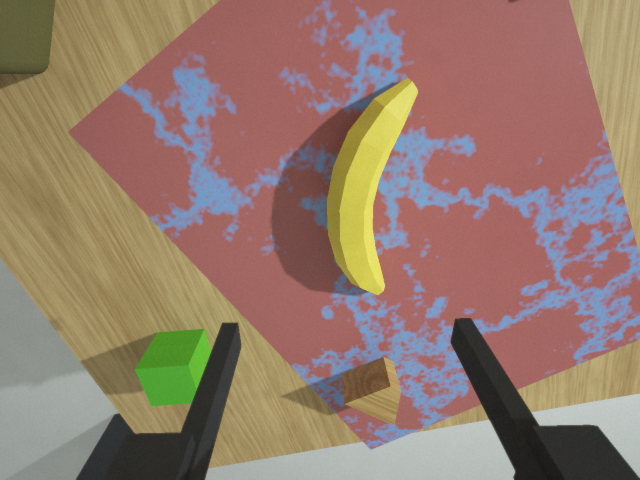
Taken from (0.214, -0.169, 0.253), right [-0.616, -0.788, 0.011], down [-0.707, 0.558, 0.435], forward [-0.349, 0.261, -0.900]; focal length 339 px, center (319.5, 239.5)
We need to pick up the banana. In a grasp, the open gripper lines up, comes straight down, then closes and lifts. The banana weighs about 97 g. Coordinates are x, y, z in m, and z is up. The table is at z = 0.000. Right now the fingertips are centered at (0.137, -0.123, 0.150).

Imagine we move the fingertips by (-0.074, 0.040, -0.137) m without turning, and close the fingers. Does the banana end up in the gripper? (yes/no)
no

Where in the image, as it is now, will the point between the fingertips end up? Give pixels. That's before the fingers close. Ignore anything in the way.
(346, 298)

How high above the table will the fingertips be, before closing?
0.013 m
